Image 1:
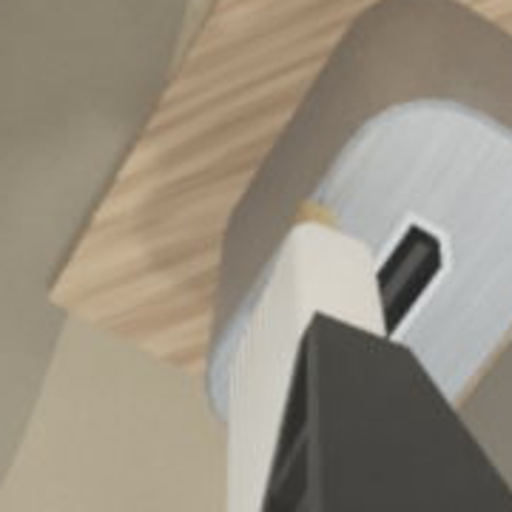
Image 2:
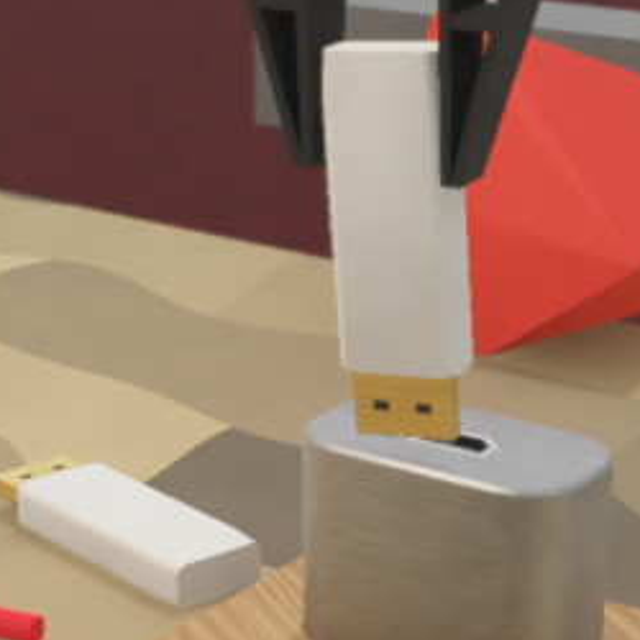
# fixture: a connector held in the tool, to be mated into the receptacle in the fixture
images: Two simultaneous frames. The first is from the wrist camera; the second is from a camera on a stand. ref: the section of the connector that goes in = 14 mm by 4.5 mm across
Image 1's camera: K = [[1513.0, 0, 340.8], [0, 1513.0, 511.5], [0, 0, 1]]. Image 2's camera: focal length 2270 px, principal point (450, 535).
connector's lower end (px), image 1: (297, 272)
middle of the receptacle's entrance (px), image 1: (392, 292)
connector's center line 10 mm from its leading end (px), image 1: (300, 317)
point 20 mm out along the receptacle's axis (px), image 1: (399, 404)
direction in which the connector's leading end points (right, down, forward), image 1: [-0.05, -0.54, 0.84]
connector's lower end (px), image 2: (411, 432)
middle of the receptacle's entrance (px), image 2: (443, 437)
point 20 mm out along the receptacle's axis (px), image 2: (447, 297)
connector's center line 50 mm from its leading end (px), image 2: (388, 52)
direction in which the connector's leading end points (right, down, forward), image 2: [0.05, 0.93, 0.35]
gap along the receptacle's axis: 4 mm
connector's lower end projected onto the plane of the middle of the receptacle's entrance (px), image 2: (410, 461)
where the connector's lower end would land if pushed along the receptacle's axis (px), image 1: (298, 251)
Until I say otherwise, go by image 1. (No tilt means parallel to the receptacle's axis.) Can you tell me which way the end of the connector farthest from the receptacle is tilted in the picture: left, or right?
Right
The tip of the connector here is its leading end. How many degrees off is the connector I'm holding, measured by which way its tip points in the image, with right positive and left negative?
-3°
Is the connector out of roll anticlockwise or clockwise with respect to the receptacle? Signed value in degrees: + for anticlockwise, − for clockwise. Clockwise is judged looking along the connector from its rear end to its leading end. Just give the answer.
8
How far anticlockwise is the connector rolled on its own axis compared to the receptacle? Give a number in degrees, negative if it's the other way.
8
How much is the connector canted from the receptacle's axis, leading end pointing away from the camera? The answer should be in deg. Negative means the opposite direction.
5
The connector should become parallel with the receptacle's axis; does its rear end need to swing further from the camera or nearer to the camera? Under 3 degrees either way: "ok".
further
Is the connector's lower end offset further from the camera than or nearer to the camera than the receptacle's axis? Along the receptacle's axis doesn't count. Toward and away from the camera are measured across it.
nearer
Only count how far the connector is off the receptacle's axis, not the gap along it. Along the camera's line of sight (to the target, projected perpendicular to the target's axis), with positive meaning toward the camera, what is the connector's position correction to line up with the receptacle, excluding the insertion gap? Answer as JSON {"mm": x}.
{"mm": -4}
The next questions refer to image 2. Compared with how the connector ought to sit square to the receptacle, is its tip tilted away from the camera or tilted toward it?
Toward it
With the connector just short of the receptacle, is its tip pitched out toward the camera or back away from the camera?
Out toward the camera
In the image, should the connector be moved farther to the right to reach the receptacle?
Yes
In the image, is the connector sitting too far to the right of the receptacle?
No
